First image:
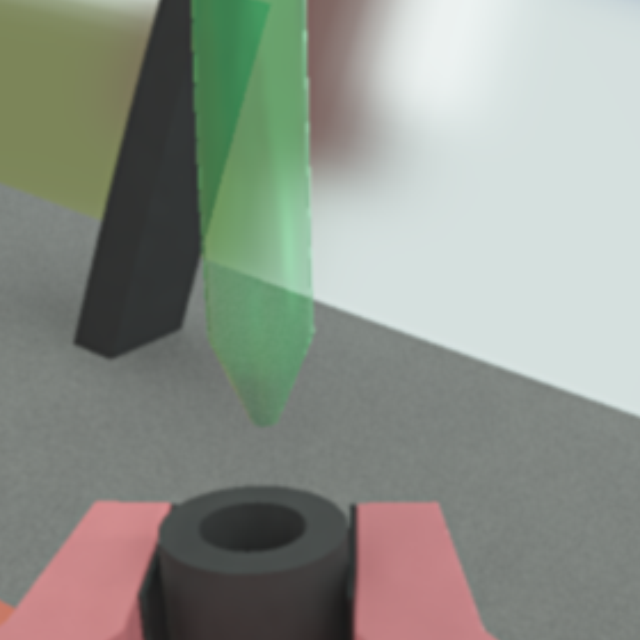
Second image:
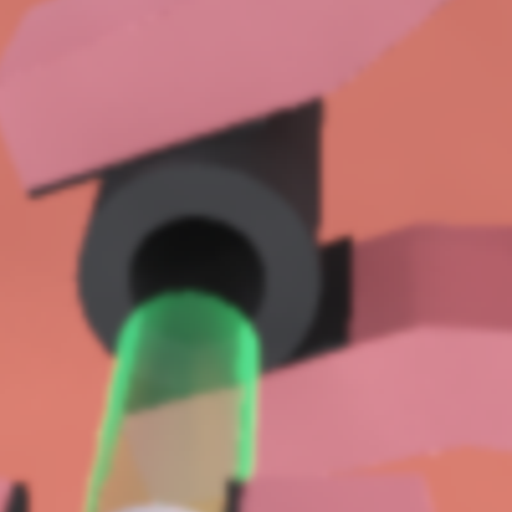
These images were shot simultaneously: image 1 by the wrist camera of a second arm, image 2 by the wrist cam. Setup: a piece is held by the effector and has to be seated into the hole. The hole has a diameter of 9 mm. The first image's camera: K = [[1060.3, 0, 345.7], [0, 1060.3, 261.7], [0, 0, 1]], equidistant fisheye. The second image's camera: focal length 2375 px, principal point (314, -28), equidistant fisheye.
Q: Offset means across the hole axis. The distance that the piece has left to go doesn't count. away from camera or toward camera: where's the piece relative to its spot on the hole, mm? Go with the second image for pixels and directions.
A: toward camera, 1.8 mm
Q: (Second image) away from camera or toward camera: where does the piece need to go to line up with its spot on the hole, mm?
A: away from camera, 1.8 mm
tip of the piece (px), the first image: (264, 421)
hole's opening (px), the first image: (252, 526)
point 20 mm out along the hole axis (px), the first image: (240, 290)
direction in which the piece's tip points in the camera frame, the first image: [0.02, 0.97, 0.24]
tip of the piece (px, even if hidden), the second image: (194, 311)
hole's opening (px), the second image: (197, 280)
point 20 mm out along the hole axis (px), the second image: (176, 409)
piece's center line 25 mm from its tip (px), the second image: (169, 495)
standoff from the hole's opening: 9.7 mm
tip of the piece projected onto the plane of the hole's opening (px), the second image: (203, 254)
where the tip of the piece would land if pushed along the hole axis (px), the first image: (270, 532)
